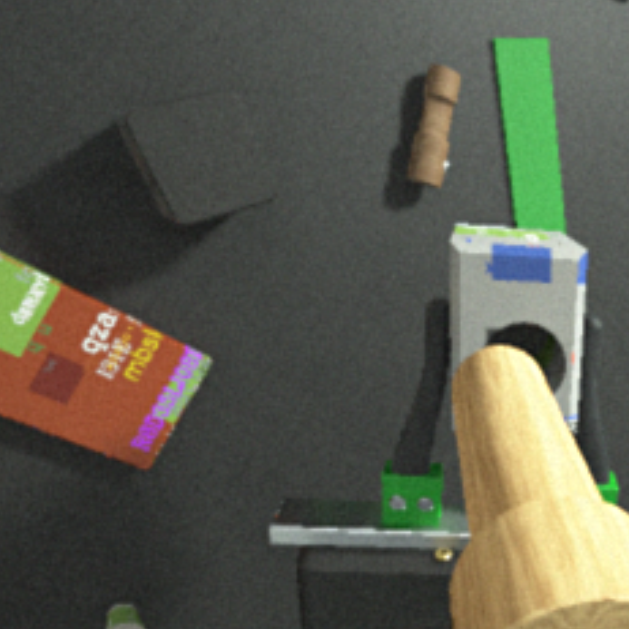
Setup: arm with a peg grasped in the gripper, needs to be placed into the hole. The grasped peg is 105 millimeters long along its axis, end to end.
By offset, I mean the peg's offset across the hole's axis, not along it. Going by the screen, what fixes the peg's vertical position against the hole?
Bring it higher
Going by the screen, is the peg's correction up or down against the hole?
The correction is up on the screen.
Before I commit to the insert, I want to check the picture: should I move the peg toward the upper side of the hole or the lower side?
Move it toward the upper side in the picture.
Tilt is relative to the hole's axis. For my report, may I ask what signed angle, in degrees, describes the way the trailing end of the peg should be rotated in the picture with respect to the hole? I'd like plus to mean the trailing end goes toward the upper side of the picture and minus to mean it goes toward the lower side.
+4°
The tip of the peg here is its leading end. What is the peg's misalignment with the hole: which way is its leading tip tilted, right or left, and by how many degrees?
Left, 4 degrees
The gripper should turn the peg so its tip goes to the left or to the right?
So the tip goes to the right.
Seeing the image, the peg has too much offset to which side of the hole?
The left
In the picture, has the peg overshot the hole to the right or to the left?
It has overshot to the left.
